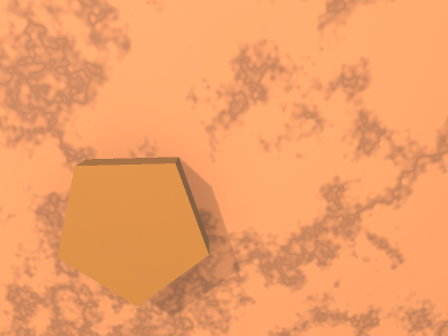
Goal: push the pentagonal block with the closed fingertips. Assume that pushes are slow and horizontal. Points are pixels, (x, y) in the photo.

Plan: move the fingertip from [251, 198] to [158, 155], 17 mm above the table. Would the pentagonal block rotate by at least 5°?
Yes.
